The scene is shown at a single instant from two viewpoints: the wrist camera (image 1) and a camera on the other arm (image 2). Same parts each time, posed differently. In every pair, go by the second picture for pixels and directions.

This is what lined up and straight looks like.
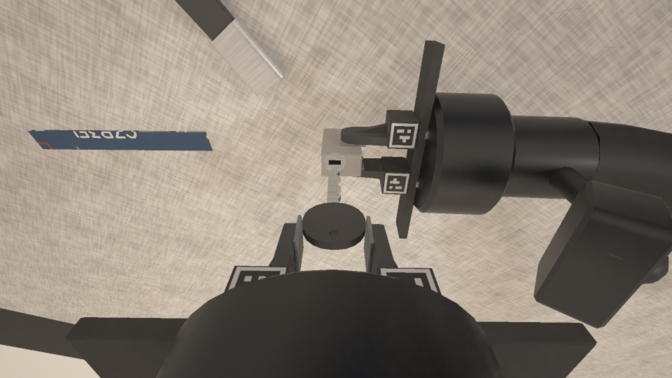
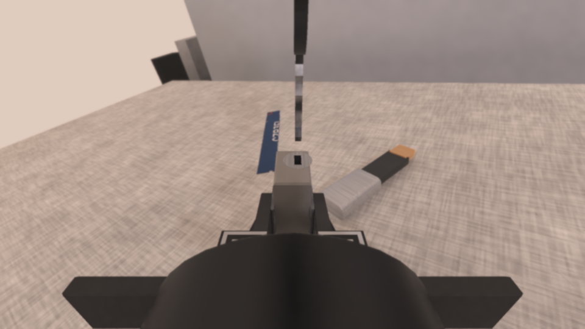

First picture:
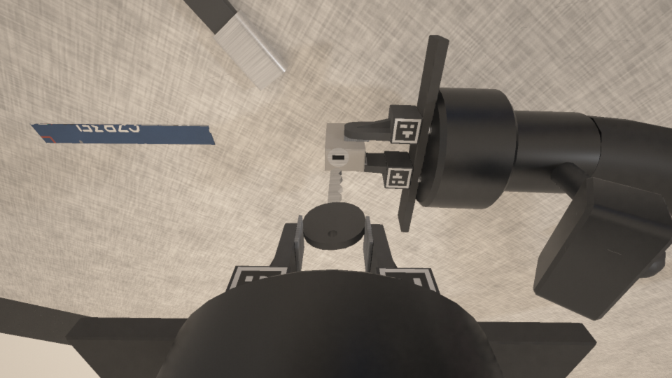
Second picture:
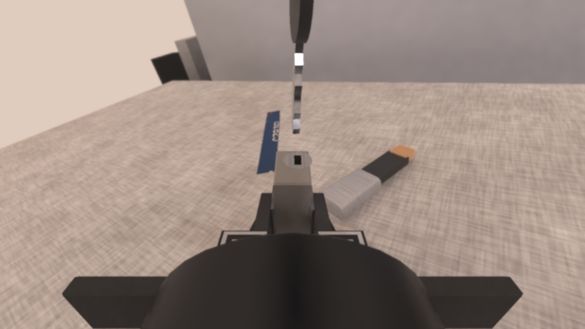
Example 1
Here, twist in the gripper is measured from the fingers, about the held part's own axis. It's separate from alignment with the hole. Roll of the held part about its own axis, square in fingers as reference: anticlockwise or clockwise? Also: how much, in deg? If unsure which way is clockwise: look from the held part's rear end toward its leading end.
6.7° anticlockwise
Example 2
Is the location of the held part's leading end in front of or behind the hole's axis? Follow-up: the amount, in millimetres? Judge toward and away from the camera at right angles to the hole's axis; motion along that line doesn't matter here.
0.8 mm behind
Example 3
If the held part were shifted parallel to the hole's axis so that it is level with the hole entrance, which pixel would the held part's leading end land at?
(295, 159)

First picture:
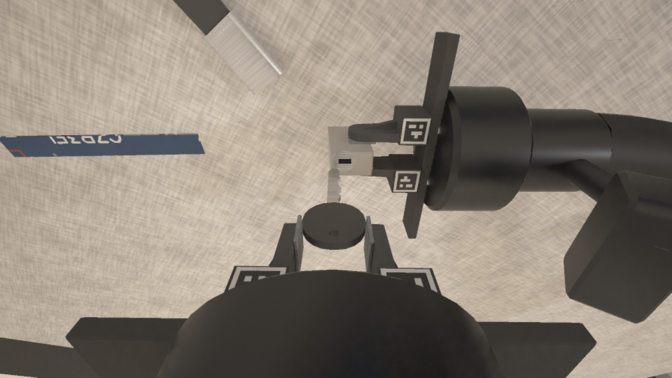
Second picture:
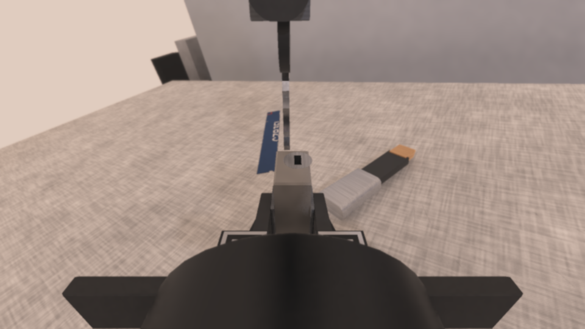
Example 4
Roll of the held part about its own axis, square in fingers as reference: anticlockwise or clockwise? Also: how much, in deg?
0.0°
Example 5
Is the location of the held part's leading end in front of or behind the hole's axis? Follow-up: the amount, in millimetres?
5.8 mm behind
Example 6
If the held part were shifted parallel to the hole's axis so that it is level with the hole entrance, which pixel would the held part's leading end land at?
(287, 152)

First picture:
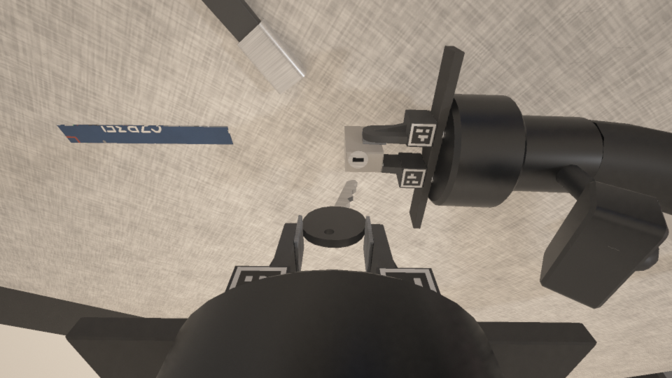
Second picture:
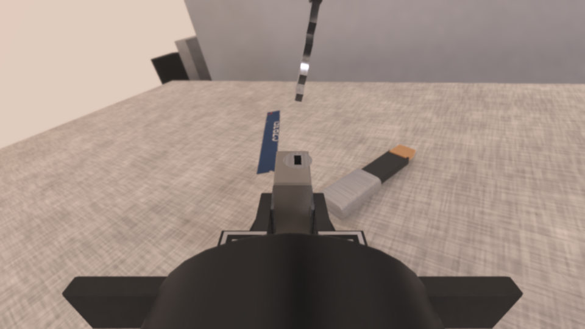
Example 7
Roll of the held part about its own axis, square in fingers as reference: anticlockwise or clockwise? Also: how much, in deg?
1.3° anticlockwise
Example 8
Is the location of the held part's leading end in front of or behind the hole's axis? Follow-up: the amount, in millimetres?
4.1 mm behind
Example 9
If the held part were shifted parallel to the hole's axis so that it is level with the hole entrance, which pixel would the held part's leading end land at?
(297, 154)
